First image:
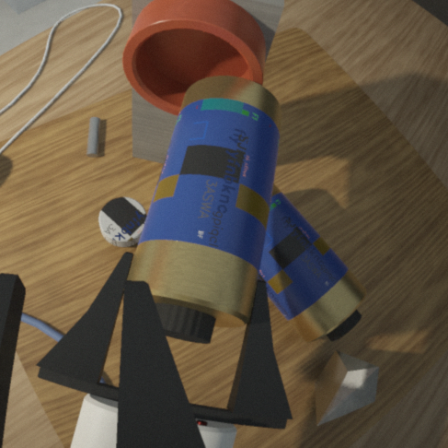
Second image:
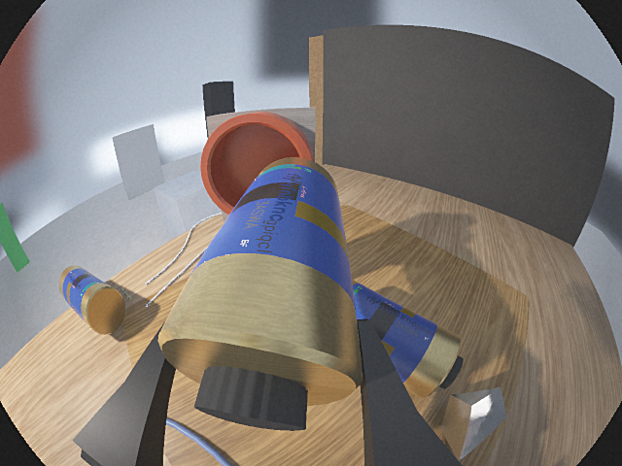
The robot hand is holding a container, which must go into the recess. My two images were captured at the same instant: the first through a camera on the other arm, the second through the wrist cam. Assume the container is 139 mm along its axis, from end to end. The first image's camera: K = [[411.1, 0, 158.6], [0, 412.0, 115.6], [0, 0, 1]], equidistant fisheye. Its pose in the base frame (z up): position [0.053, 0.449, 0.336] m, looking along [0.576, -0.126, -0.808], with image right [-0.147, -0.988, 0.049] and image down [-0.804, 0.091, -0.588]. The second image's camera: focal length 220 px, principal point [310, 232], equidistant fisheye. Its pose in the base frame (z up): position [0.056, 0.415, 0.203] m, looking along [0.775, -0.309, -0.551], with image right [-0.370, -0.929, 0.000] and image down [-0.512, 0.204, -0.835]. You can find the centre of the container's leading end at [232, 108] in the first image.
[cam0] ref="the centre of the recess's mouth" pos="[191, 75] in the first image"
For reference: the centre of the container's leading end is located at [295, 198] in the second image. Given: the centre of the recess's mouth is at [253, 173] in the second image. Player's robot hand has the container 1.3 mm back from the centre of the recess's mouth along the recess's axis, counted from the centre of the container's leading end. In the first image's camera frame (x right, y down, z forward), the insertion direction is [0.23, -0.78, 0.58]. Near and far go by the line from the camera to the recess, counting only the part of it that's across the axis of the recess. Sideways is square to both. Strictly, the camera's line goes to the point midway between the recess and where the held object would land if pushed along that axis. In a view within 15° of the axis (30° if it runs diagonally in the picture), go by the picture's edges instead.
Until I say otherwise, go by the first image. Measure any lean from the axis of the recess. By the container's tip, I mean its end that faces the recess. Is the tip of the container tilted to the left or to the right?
The tip is tilted to the right.
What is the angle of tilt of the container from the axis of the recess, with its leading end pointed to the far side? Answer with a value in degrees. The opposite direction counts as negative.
0
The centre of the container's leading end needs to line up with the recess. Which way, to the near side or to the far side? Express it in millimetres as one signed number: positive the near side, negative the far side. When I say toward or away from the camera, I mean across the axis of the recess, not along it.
20.5
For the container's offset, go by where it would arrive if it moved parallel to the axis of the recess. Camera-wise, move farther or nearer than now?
Nearer
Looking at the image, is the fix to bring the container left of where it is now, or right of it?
The fix is to bring it left.
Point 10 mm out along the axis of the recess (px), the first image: [188, 88]
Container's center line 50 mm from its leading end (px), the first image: [217, 177]
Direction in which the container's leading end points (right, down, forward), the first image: [0.27, -0.78, 0.57]
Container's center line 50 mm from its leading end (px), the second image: [285, 237]
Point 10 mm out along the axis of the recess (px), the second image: [250, 177]
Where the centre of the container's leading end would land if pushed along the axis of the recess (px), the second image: [295, 197]
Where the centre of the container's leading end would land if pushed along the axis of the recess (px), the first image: [233, 106]
